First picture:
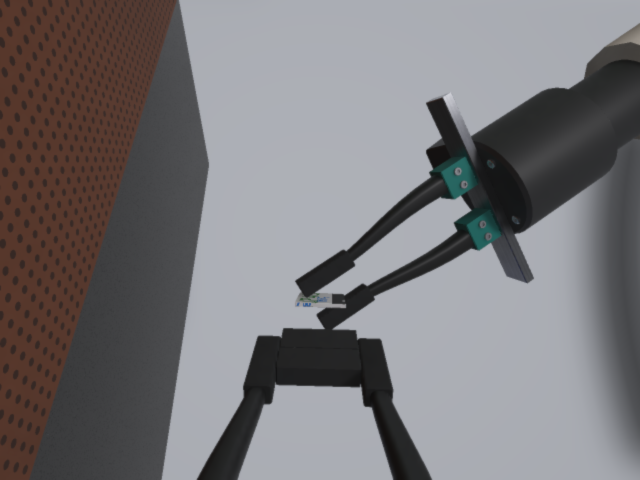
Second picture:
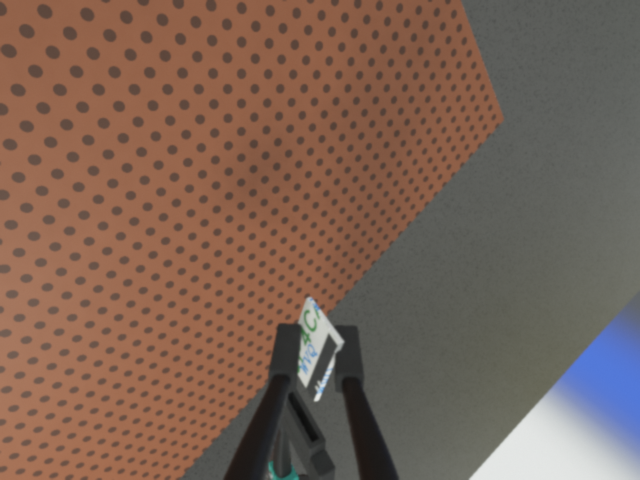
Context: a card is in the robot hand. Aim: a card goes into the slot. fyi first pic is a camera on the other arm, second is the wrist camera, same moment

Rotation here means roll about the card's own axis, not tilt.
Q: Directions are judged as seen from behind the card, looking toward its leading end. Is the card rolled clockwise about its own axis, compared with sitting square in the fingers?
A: no
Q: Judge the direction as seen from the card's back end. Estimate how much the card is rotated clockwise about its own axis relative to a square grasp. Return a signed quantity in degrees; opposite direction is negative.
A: -32
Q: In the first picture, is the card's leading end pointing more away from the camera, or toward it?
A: toward
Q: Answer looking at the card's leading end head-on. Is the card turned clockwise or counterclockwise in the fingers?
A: clockwise
